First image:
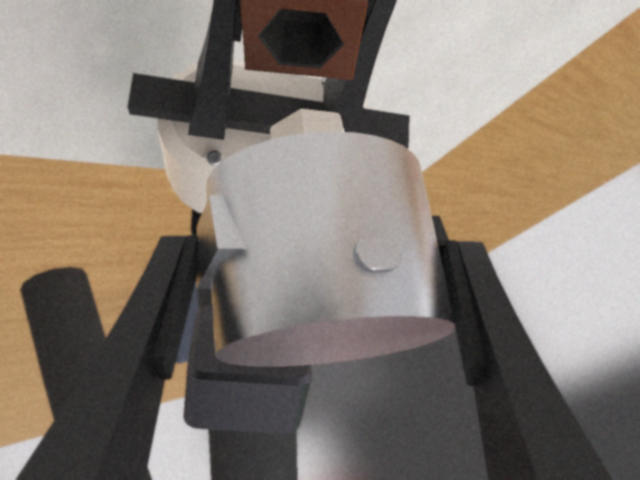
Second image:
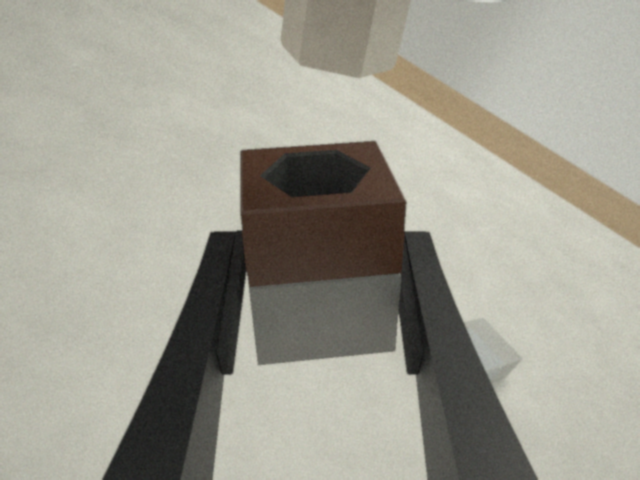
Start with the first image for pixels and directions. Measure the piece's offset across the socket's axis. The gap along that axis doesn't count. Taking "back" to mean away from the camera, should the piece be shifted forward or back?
forward
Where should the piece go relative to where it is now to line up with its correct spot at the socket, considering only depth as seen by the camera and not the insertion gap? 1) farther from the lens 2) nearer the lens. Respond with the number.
2
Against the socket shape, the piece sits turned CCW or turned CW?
CW
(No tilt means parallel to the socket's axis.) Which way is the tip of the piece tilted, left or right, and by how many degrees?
Left, 10.3 degrees
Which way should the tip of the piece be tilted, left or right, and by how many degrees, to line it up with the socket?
Right, 10.3 degrees
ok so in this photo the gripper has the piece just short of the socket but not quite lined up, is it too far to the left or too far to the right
too far to the right
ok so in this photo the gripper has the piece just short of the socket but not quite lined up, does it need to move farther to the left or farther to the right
farther to the left
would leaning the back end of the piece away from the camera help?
no
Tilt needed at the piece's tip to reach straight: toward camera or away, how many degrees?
Away, 2.6°
